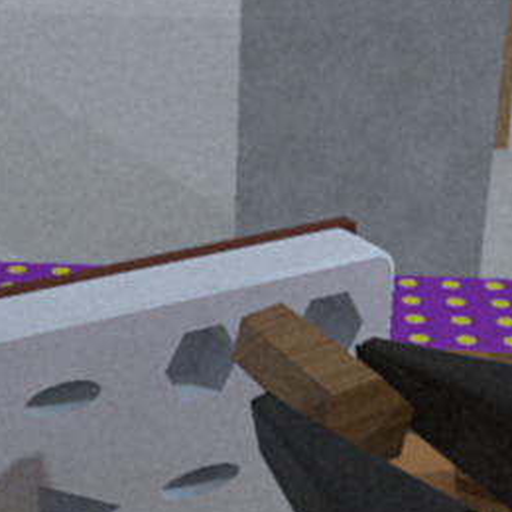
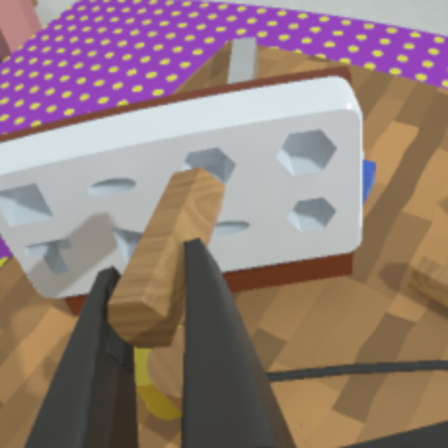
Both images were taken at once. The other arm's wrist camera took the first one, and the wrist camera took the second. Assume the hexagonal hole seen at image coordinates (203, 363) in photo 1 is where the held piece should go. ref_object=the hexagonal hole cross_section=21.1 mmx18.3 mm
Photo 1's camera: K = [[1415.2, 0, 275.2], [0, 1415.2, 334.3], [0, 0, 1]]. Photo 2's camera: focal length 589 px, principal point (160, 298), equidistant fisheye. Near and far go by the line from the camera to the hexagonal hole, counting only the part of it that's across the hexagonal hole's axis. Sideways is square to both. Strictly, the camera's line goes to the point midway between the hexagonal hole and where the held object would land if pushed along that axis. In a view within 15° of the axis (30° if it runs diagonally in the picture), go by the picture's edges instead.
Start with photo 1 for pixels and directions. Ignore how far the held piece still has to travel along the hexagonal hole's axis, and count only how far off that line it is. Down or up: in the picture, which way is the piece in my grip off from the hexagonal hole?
up
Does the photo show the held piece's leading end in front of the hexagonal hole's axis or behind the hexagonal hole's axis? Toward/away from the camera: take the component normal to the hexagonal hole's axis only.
In front
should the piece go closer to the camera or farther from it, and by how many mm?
farther from the camera, 13 mm
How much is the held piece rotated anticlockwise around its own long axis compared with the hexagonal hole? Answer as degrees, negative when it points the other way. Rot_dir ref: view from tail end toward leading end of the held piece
13
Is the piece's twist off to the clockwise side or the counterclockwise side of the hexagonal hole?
counterclockwise
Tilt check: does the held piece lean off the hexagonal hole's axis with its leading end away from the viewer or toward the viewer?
Away
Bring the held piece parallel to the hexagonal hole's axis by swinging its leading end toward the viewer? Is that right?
Yes
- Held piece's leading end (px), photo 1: (271, 344)
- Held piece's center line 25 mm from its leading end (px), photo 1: (309, 377)
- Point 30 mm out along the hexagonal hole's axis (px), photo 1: (272, 415)
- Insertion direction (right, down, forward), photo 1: [-0.56, -0.37, 0.74]
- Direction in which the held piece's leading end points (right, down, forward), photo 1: [-0.31, -0.26, 0.91]
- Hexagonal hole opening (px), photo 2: (207, 169)
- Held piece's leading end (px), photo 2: (197, 191)
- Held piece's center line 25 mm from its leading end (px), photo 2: (175, 243)
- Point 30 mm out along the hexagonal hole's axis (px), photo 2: (213, 228)
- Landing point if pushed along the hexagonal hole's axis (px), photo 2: (193, 131)
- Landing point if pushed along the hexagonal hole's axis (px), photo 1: (198, 294)
